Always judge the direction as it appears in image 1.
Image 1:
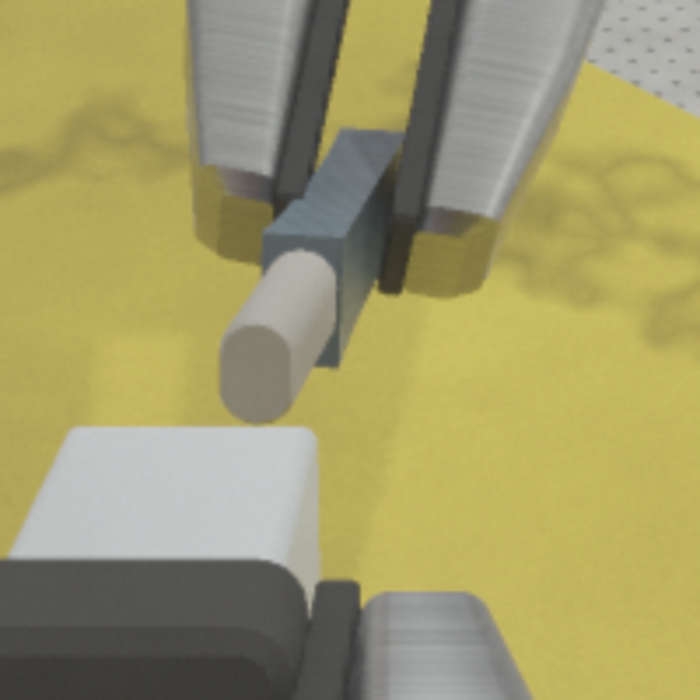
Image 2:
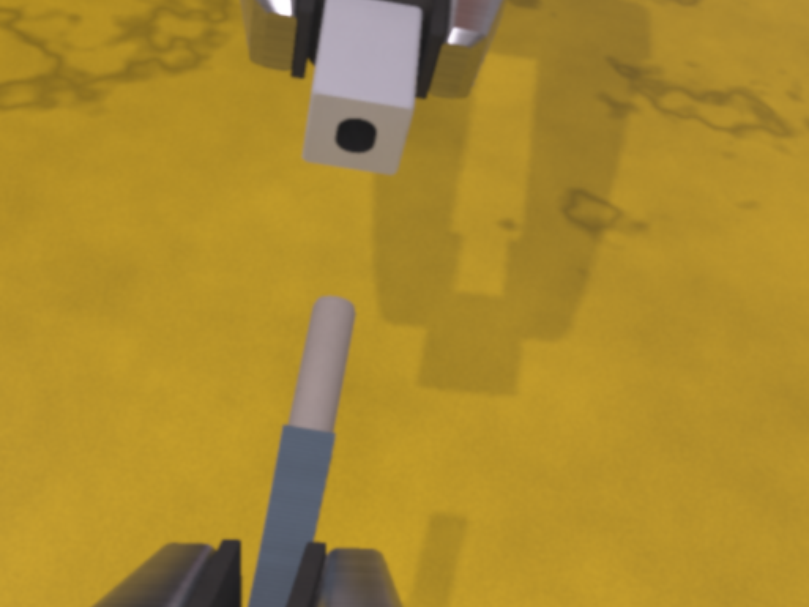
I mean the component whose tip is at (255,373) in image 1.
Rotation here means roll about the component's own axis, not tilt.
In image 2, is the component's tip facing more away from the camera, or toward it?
Away

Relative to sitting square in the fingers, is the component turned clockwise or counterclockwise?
Counterclockwise

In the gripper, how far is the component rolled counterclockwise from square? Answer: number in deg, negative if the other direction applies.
8
